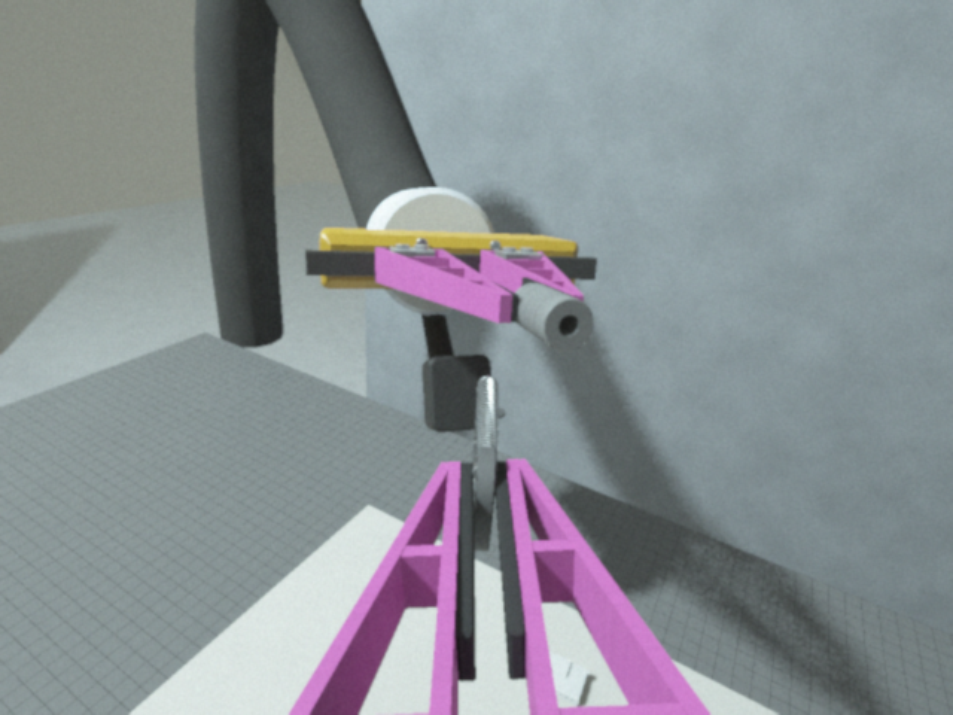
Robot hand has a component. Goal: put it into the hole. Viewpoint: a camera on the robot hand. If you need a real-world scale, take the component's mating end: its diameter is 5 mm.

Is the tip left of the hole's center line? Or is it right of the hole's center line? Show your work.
Tip at (488, 384), hole at (569, 325)
Gap along the axis ≈ 2.4 mm
Pushed straight in, it lands at (485, 381)
Its miss has a component of 82.5 px left
Scale that way ≈ 3.88 px/mm
Offset = 82.5 / 3.88 = 21.3 mm
Answer: Left

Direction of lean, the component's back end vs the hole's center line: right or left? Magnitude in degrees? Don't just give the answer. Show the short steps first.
Tip at (488, 384)
30 mm back along its center line: (485, 465)
If it were straight, that would be at (530, 435)
The difference has a component of 42.6 px left
At about 5.06 px/mm, that's 42.6 / 5.06 = 8.4 mm
Its back end leans asin(8.4 / 30) = 16° that way, so its tip points right
Answer: Left, 16°

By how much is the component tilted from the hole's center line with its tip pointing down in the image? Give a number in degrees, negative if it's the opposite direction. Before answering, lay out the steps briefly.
Tip at (488, 384)
30 mm back along its center line: (485, 465)
If it were straight, that would be at (530, 435)
The difference has a component of 29.6 px down in the image
At about 4.81 px/mm, that's 29.6 / 4.81 = 6.2 mm
Its back end leans asin(6.2 / 30) = 12° that way, so its tip points up in the image
Answer: -12

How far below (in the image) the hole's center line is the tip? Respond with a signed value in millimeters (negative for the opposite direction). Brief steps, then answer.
Tip at (488, 384), hole at (569, 325)
Gap along the axis ≈ 2.4 mm
Pushed straight in, it lands at (485, 381)
Its miss has a component of 49.9 px down in the image
Scale that way ≈ 3.93 px/mm
Offset = 49.9 / 3.93 = 12.7 mm
Answer: 12.7

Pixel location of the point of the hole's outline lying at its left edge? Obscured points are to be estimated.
(558, 326)

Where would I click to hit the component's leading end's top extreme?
(488, 375)

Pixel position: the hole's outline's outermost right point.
(579, 325)

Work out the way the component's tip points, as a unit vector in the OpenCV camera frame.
[0.04, -0.47, 0.88]
